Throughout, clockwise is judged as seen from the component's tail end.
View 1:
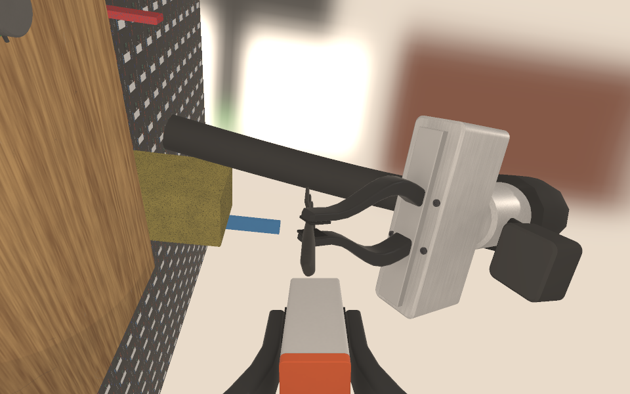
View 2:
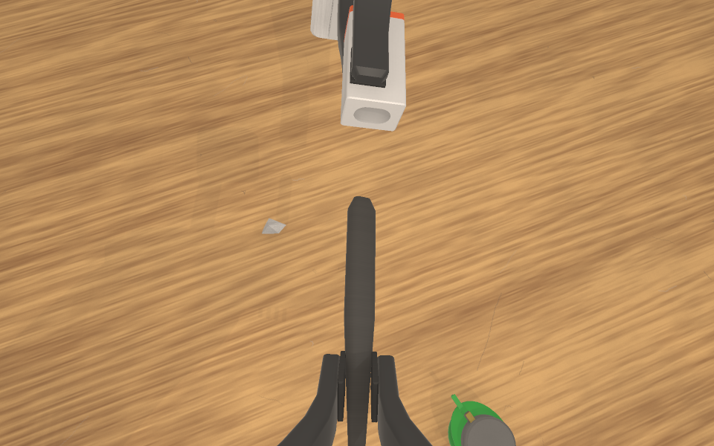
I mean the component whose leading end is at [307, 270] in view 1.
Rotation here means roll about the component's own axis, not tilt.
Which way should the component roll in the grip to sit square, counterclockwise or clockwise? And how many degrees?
counterclockwise, 25°
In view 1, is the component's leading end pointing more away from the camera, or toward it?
toward
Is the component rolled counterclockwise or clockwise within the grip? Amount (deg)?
clockwise, 25°
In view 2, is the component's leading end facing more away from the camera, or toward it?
away
